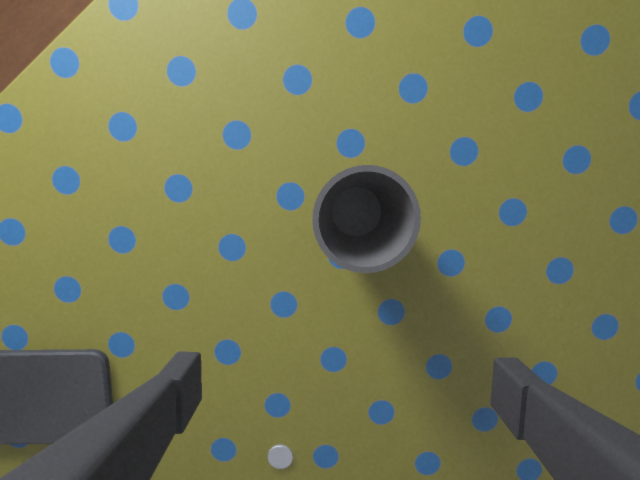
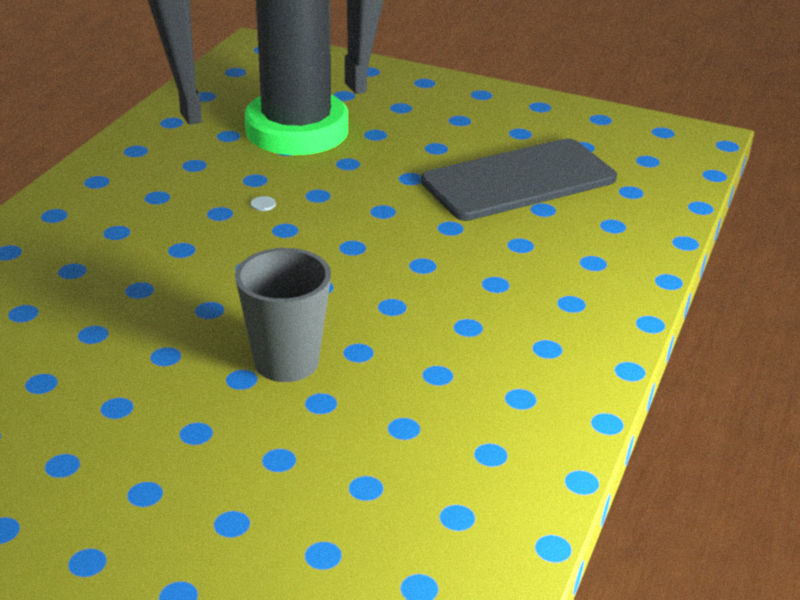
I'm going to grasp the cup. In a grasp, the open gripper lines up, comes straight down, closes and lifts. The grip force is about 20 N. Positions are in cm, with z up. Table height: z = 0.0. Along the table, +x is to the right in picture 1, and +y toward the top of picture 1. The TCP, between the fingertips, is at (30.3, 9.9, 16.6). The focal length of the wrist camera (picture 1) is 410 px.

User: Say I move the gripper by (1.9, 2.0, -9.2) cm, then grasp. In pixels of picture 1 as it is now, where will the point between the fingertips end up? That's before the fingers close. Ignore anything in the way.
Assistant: (371, 267)

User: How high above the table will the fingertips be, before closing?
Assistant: 7.4 cm

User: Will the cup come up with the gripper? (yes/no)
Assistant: no

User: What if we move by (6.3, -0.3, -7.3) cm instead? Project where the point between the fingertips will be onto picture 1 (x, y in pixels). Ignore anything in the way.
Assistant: (458, 317)

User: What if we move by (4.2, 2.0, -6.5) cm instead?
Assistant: (423, 278)

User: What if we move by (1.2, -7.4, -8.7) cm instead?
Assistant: (357, 429)

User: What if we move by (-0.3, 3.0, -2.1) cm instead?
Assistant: (335, 278)

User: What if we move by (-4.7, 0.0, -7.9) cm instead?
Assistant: (250, 308)

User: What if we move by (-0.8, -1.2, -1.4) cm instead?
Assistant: (323, 390)
